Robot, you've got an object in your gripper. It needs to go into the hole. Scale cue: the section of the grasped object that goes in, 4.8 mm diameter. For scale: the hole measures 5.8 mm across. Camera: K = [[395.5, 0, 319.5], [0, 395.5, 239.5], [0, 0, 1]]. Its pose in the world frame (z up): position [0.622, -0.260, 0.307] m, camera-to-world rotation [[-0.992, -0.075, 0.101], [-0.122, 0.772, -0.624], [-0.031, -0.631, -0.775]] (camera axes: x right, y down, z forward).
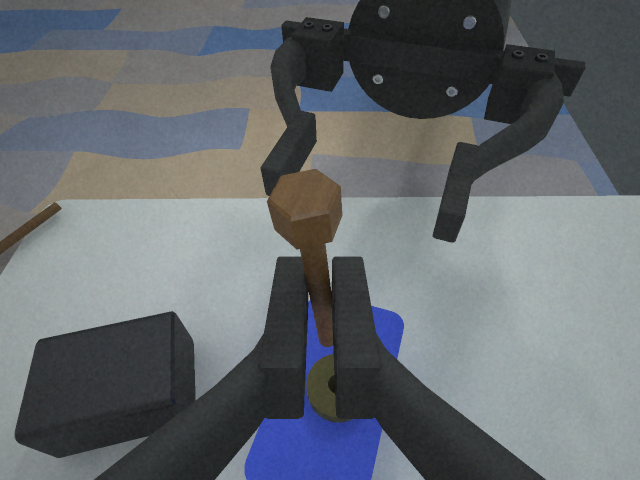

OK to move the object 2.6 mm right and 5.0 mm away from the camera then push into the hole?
No. That move goes the wrong way. Tilt the object's rear end 3° right, pivoting on its tip. Move the object 2.6 mm right and 5.0 mm toward the camera. Then guide it straight in.
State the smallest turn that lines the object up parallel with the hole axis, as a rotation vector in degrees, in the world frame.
[1, -3, 0]
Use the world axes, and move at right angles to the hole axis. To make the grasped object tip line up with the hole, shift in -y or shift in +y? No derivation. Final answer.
+y
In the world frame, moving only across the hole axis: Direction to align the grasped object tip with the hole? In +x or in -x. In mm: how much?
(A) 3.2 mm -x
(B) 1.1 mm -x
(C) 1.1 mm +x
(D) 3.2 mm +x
A
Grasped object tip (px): (327, 338)
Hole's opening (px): (337, 383)
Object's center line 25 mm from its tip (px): (319, 288)
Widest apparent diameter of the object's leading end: 18 px
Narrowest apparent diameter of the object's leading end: 17 px
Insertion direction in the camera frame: [0.03, 0.63, 0.78]
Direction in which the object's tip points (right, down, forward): [0.09, 0.62, 0.78]
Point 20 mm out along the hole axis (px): (338, 356)
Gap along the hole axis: 19.6 mm
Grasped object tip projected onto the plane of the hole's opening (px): (328, 367)
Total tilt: 3°
